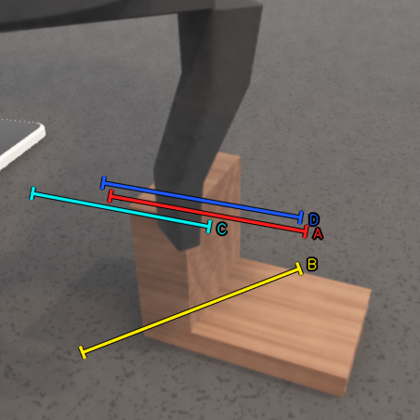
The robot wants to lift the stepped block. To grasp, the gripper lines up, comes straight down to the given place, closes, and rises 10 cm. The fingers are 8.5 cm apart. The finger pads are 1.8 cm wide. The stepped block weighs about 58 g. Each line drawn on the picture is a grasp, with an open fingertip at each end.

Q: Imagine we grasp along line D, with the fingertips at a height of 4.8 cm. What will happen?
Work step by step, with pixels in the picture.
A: Open fingertips: (103, 182) and (300, 217)
Way in: clear.
The fingers overlap it by 1.4 cm from their tips.
Width at the pads: 2.1 cm
Once gripped, the pads press on it head-on.
Weight: about 58 g
Center of mass: (221, 268), 1.5 cm horizontally from the middle of where it's gripped
The pads can hold that.
Answer: It's held firmly, and lifts cleanly.
